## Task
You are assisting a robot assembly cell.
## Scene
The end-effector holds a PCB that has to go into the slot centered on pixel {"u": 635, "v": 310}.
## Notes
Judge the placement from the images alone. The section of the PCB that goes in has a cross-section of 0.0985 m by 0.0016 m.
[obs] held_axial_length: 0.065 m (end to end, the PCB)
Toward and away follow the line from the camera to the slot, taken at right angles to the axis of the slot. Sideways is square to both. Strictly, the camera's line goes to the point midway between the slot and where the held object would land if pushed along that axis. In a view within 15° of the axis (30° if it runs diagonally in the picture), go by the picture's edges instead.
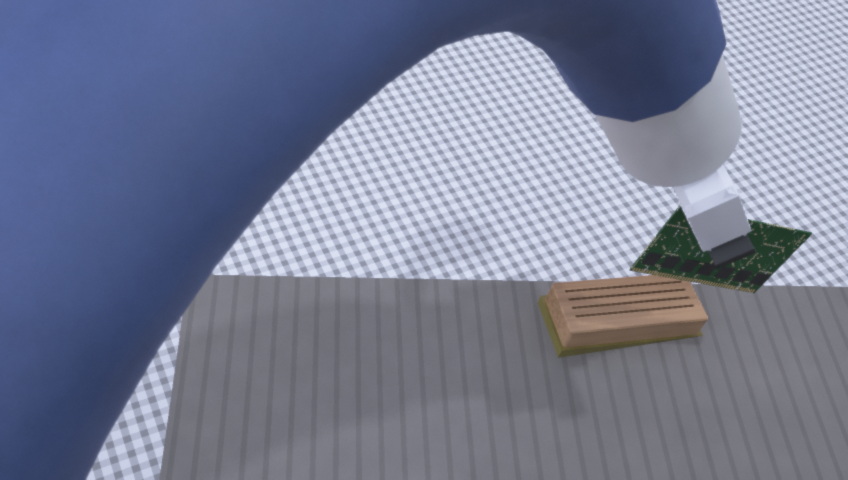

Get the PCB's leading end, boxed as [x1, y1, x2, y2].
[632, 269, 751, 293]

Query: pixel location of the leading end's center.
[693, 281]

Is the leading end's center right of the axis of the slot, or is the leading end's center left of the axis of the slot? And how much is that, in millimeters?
right, 22.6 mm

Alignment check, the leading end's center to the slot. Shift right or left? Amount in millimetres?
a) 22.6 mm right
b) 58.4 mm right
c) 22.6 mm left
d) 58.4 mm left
c

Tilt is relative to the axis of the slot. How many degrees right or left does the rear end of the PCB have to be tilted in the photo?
6° left.

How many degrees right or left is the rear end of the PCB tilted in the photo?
6° right.

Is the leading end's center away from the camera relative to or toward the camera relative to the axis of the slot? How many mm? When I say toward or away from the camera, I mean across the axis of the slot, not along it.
toward, 7.2 mm

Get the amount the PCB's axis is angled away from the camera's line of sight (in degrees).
52°

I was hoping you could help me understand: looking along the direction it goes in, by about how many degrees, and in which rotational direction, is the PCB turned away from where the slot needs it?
10° clockwise

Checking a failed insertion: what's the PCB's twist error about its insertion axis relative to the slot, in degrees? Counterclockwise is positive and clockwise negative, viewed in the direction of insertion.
-10°

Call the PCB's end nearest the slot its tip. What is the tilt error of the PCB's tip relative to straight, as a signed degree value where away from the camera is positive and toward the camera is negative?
-6°

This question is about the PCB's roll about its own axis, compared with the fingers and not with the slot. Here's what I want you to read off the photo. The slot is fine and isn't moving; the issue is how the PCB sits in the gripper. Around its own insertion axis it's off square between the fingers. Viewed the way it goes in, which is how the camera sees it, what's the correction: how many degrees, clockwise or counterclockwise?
10 degrees counterclockwise

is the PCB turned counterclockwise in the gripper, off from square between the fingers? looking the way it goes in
no

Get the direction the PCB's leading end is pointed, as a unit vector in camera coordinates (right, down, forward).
[-0.32, 0.63, 0.70]

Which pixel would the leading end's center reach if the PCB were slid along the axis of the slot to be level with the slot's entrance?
[659, 333]
